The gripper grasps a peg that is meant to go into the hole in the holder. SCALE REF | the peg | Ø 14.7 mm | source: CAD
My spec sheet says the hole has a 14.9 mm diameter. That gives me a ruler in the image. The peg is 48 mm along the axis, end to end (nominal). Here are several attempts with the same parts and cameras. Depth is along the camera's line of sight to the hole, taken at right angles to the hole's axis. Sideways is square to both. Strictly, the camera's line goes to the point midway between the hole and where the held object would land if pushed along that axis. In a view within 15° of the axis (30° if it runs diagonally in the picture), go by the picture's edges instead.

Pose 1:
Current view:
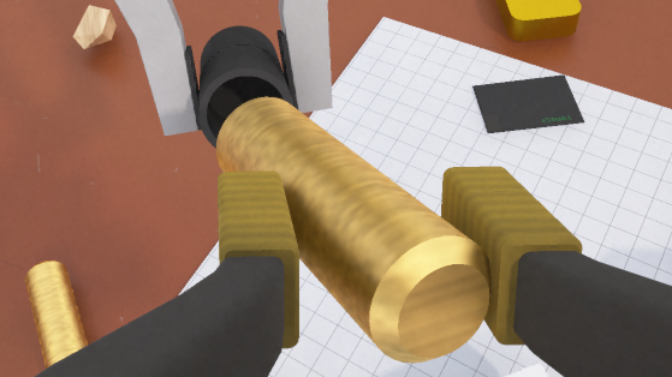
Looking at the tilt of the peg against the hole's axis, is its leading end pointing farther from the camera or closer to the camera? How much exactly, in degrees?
5 degrees closer

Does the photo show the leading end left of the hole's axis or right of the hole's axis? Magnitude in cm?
0.1 cm right

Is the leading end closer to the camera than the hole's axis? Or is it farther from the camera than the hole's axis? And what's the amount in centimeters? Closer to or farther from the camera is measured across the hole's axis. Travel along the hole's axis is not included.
0.5 cm closer
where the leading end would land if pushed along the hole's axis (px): (248,89)
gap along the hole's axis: 2.6 cm

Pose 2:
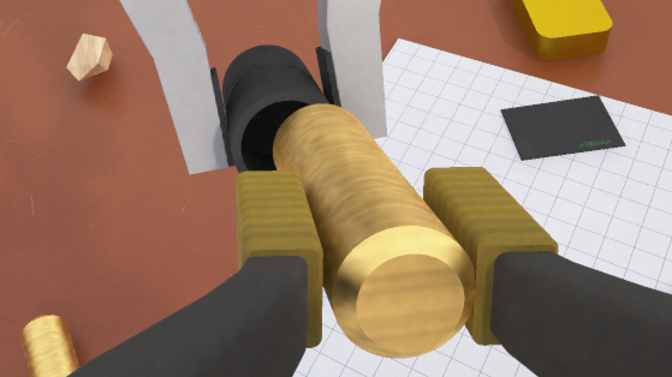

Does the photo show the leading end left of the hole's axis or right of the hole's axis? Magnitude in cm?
0.4 cm right
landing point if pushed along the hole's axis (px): (317,144)
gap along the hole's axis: 0.0 cm

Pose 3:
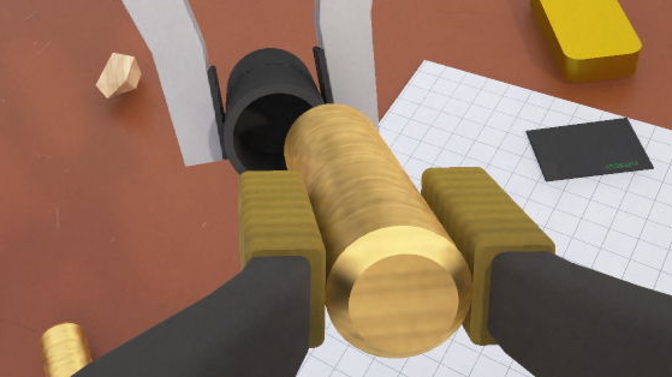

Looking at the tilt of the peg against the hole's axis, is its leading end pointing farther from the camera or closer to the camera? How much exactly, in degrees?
3 degrees closer

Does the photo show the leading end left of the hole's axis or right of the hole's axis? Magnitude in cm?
0.7 cm right

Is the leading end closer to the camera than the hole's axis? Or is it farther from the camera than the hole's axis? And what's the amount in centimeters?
0.2 cm farther
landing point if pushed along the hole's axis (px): (327,139)
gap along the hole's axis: 0.4 cm

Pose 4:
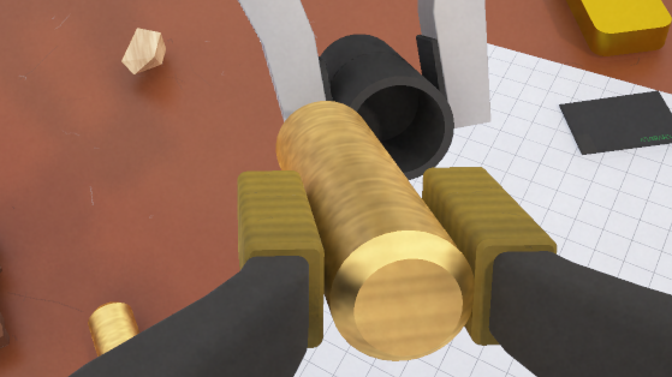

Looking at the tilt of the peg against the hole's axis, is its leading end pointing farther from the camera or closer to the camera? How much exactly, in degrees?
2 degrees closer

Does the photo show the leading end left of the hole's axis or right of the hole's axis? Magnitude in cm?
1.1 cm left
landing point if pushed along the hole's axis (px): (317,133)
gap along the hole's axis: 0.4 cm
